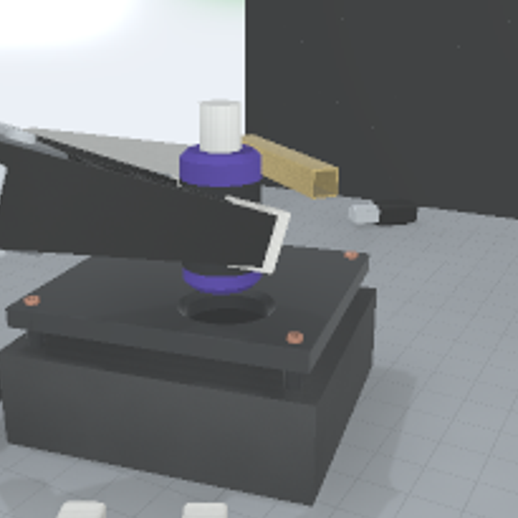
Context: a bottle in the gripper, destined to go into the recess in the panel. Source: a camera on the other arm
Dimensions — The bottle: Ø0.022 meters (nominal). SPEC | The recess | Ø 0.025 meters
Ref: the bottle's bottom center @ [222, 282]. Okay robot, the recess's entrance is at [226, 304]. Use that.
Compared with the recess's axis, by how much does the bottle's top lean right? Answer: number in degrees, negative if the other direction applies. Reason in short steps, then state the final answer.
Bottom at [222, 282]
30 mm back along its center line: [220, 178]
If it were straight, that would be at [220, 178]
The difference has a component of 0.0 px right
At about 3.72 px/mm, that's 0.0 / 3.72 = 0.0 mm
Its top leans asin(0.0 / 30) = 0° that way
Answer: 0
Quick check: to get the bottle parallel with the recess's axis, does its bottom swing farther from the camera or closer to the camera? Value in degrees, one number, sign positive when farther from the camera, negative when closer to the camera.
0
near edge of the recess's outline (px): [227, 321]
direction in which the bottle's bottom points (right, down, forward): [0.00, 0.94, 0.34]
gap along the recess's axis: 9.0 mm
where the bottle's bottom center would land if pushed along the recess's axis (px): [222, 312]
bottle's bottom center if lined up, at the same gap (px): [226, 275]
